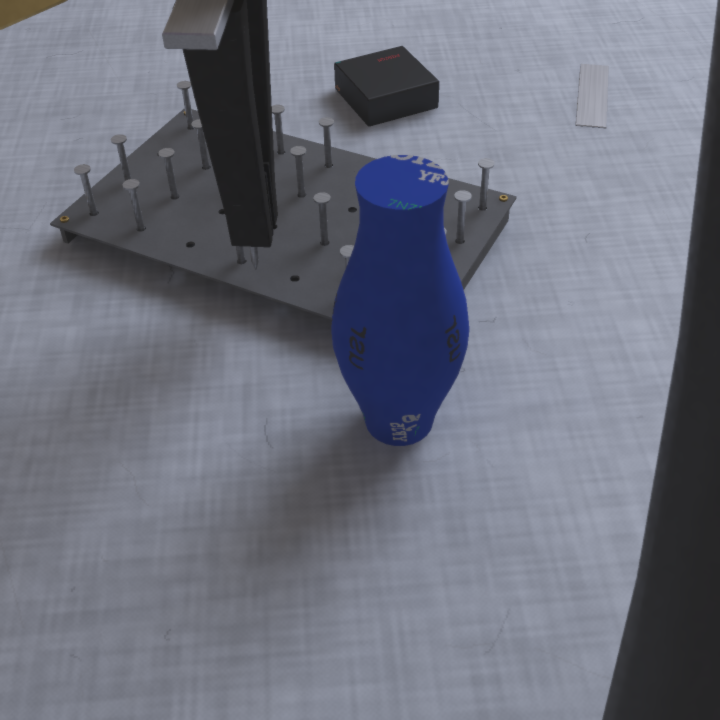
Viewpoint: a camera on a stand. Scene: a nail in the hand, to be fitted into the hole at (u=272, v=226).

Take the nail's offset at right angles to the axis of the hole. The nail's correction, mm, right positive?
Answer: 10.8 mm
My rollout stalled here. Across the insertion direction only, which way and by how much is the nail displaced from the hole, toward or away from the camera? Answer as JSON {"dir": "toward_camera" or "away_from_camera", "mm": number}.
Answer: {"dir": "toward_camera", "mm": 40.6}
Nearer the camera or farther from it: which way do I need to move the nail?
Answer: Farther from it.
